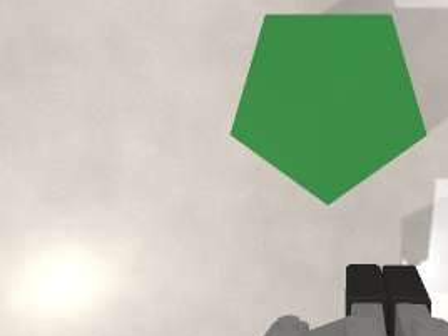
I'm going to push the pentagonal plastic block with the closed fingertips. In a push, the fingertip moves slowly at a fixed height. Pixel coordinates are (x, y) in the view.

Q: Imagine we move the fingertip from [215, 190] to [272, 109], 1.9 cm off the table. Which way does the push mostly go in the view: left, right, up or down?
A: up

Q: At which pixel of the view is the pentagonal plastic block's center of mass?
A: [330, 104]

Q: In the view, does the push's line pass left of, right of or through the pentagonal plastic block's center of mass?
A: Left of it

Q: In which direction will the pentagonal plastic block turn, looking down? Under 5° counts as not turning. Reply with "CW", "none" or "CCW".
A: CW
